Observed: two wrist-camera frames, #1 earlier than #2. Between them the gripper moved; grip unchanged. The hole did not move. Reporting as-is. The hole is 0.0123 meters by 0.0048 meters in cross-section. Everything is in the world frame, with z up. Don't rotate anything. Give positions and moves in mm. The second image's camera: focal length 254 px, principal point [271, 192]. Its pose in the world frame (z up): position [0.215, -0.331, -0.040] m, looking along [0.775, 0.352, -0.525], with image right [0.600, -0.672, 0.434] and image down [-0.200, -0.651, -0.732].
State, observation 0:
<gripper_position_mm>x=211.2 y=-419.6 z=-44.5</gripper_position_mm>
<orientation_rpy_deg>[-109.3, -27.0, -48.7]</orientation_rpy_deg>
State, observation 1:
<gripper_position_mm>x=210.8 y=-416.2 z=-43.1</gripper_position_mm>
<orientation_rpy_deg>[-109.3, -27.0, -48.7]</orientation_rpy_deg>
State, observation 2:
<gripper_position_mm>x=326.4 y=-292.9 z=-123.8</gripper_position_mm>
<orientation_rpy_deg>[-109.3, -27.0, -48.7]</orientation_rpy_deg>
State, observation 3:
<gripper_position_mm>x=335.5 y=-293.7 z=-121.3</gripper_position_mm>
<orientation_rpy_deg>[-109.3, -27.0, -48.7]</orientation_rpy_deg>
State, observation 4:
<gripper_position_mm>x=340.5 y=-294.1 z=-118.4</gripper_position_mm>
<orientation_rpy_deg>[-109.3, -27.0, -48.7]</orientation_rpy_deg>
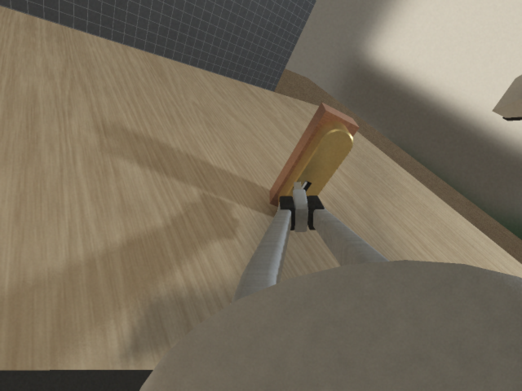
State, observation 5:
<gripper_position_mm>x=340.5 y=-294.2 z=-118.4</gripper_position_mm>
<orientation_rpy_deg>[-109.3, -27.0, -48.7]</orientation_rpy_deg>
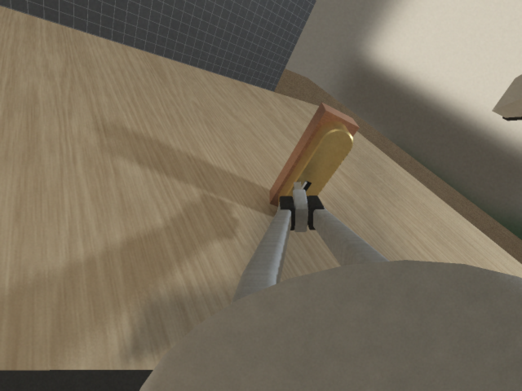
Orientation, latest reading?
[-109.3, -27.0, -48.7]

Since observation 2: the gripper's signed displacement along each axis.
x=14.1 y=-1.3 z=5.4
